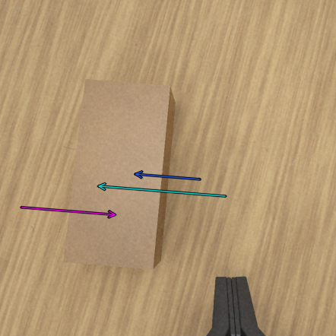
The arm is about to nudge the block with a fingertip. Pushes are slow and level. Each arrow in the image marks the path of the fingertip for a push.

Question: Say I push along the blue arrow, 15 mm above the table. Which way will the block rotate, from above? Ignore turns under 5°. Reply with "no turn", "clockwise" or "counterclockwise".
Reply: no turn
